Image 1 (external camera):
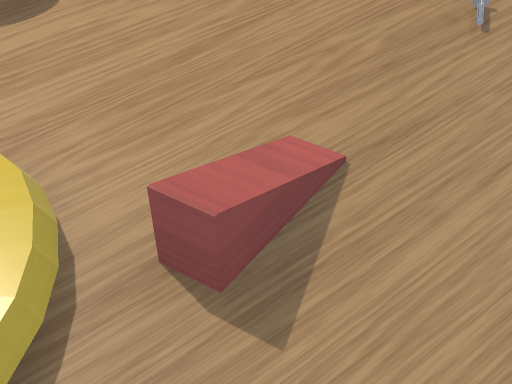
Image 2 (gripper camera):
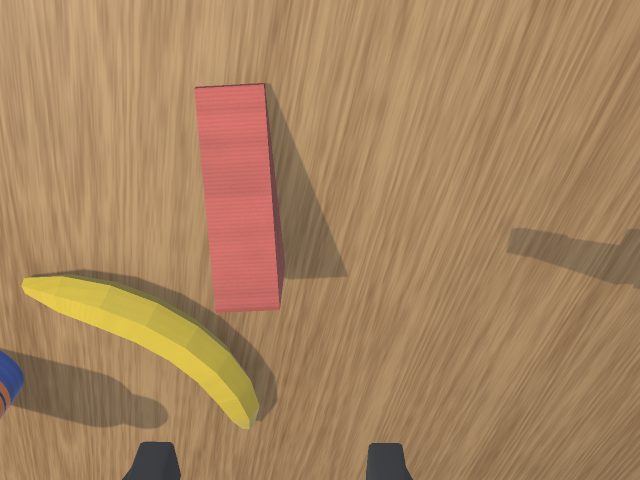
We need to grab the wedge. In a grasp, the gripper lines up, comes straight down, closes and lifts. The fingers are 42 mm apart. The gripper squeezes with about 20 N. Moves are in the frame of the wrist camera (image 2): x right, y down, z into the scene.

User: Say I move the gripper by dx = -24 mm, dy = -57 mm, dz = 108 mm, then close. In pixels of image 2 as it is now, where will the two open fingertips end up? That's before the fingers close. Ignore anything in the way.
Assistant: (198, 222) and (291, 222)

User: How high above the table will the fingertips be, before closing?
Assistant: 16 mm

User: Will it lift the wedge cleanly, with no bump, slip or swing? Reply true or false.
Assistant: true

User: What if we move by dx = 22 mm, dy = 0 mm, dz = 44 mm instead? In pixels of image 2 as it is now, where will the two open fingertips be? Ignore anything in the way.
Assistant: (289, 393) and (422, 393)

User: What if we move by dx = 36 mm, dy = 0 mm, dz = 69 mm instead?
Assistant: (330, 371) and (444, 371)

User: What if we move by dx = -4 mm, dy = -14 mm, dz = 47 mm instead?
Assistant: (211, 348) and (340, 348)

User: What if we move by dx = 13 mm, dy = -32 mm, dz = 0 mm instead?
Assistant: (236, 316) and (425, 317)

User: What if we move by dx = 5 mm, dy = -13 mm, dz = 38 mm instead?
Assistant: (234, 356) and (372, 356)

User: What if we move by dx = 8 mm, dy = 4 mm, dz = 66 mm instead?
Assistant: (254, 382) and (369, 383)
